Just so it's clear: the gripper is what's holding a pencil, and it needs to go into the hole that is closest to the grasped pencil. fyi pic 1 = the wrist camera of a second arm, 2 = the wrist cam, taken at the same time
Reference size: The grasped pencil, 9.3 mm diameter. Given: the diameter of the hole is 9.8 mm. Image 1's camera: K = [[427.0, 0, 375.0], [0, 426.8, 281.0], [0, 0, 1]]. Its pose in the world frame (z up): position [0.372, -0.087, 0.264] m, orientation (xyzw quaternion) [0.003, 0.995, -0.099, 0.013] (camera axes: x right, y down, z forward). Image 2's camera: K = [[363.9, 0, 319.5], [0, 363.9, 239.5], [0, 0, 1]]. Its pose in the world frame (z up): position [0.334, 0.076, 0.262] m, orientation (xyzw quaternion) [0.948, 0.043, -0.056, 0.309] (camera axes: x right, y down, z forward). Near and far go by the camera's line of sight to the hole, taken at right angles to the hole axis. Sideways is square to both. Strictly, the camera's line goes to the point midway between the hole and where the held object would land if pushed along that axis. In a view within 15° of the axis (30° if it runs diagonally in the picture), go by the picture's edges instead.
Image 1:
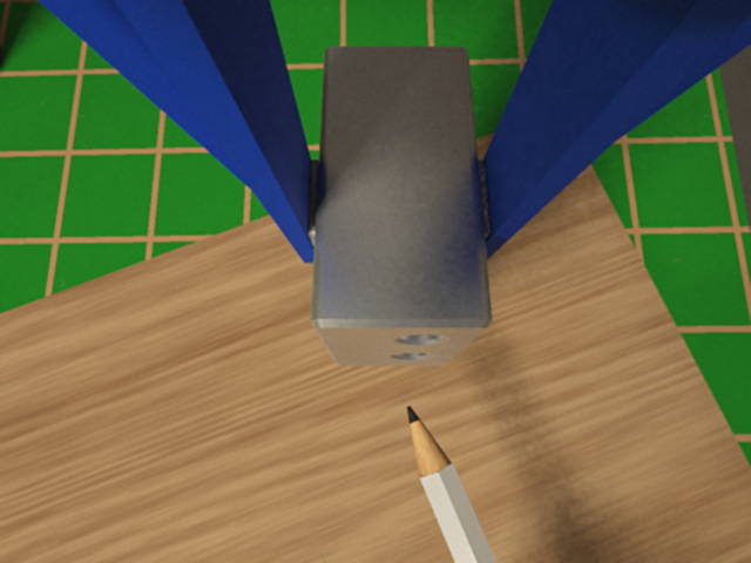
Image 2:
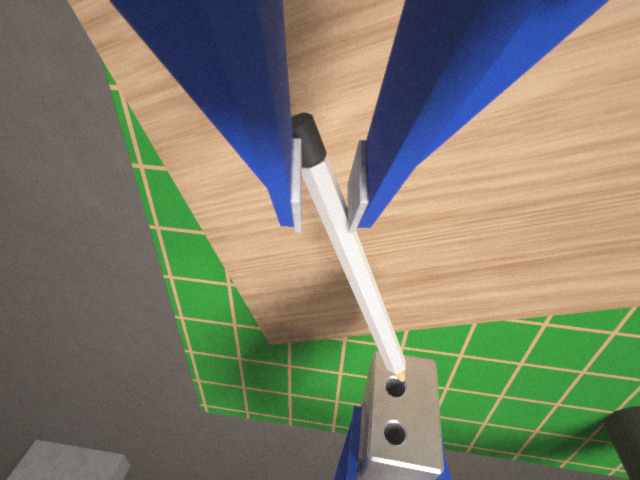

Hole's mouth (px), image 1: (412, 356)
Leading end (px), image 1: (408, 406)
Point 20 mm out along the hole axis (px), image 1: (415, 439)
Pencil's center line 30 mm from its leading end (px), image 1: (463, 535)
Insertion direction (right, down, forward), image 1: [0.00, -0.95, 0.32]
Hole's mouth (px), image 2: (395, 386)
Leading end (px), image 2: (403, 383)
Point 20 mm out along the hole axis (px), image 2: (403, 367)
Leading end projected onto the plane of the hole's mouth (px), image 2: (399, 394)
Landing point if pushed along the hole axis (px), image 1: (407, 354)

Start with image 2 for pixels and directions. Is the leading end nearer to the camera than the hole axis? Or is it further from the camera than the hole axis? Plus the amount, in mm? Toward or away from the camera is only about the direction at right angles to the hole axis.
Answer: Nearer, 3 mm

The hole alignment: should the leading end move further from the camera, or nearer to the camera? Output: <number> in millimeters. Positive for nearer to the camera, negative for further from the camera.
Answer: -3

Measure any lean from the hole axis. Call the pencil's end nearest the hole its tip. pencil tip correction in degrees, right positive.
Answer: -23

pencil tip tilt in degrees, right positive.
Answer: 23

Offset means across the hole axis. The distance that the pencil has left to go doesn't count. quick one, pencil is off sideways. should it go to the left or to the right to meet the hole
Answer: to the left

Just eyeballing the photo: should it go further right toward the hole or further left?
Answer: It should go further left.

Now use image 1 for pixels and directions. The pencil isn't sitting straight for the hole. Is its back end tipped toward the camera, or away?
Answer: Away

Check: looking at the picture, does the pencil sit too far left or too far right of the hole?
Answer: Too far left

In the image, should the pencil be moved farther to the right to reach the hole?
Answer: Yes
